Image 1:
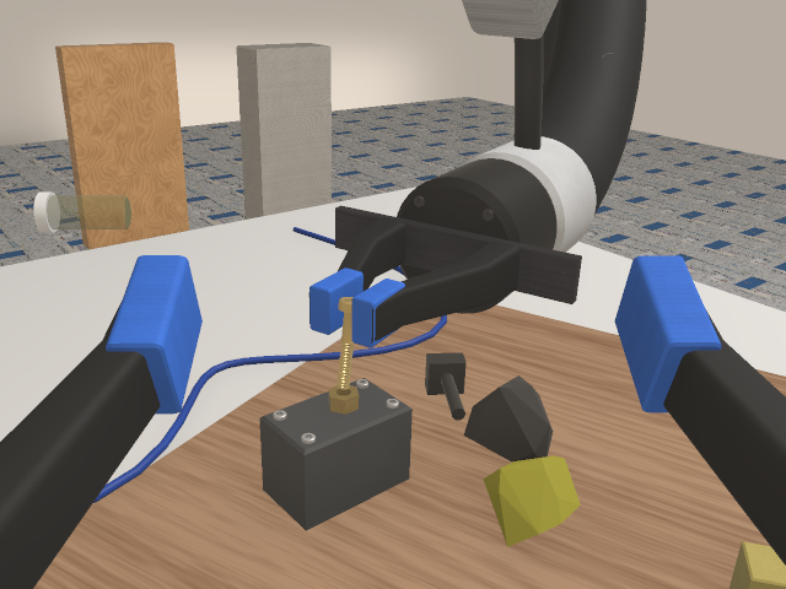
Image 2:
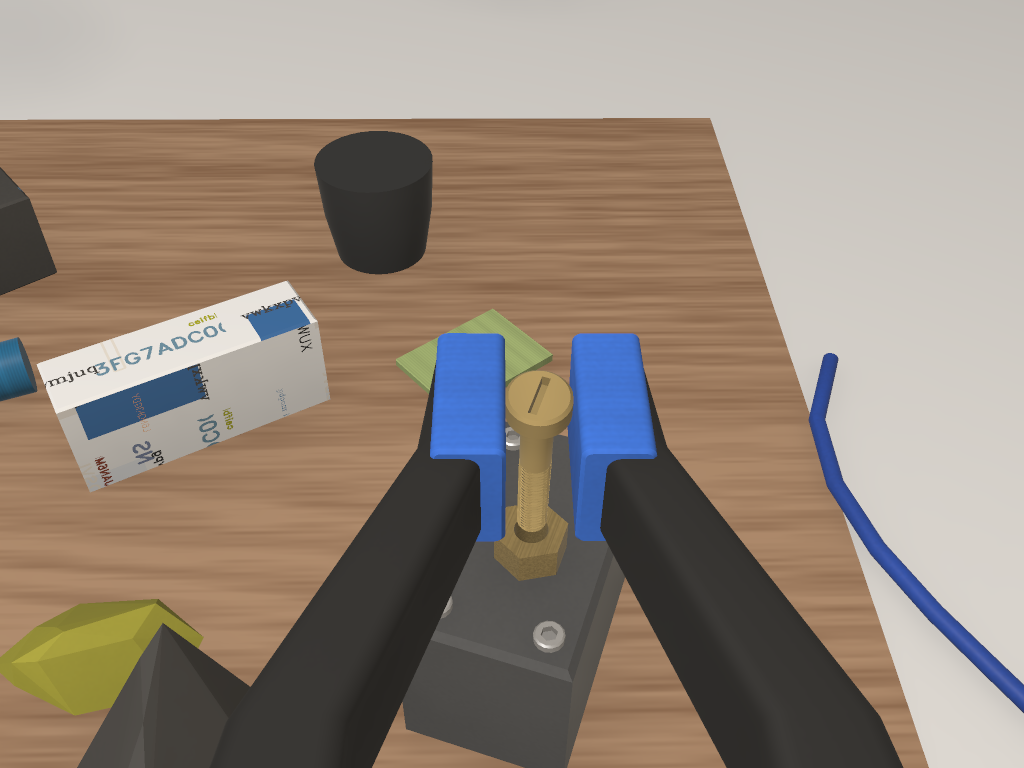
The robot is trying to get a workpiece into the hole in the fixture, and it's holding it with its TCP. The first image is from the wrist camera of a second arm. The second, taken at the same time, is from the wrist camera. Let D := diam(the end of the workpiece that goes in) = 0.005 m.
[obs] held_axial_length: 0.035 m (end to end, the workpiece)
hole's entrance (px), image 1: [343, 391]
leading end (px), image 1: [343, 387]
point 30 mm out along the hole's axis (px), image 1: [343, 320]
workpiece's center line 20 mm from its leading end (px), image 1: [348, 337]
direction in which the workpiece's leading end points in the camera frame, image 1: [-0.11, 0.96, 0.25]
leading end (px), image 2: [531, 519]
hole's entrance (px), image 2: [531, 529]
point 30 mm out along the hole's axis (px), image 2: [535, 399]
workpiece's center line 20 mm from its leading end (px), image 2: [535, 453]
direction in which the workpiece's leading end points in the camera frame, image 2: [-0.02, 0.60, 0.80]
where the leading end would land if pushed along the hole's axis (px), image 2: [531, 527]
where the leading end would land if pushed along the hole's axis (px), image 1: [343, 392]

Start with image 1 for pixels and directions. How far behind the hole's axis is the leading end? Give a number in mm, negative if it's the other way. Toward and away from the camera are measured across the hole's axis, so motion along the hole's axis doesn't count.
-0.2

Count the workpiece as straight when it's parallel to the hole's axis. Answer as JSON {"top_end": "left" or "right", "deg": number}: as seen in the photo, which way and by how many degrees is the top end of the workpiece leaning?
{"top_end": "right", "deg": 5}

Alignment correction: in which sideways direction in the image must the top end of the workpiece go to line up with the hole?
Left

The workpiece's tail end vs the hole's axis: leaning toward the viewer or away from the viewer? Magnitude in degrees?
8 deg away

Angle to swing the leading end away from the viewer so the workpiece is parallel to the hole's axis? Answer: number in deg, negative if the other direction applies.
8

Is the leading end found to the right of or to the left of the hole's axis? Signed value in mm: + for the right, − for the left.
-0.2

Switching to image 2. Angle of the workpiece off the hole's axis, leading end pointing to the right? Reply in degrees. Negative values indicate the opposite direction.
-1

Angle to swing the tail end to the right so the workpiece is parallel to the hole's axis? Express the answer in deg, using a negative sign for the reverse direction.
-1
